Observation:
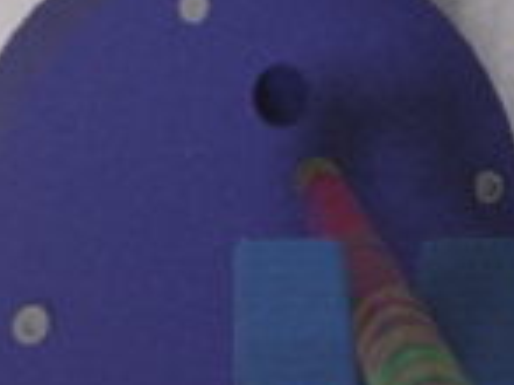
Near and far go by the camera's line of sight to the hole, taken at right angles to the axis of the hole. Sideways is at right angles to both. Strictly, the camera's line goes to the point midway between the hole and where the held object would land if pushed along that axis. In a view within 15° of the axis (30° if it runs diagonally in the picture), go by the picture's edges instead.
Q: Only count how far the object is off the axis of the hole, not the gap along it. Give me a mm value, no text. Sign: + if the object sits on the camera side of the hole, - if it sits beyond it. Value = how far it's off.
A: -9.6
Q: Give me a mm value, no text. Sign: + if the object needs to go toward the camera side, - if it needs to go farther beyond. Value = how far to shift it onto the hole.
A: 9.6
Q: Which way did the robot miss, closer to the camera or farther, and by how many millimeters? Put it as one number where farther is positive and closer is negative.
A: +9.6 mm
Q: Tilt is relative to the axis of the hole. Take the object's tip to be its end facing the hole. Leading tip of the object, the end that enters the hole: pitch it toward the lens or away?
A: Toward the lens
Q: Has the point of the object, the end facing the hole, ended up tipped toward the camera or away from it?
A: Away from it
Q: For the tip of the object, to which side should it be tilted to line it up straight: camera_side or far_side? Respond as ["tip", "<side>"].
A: ["tip", "camera_side"]
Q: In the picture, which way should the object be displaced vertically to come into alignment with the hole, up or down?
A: Up
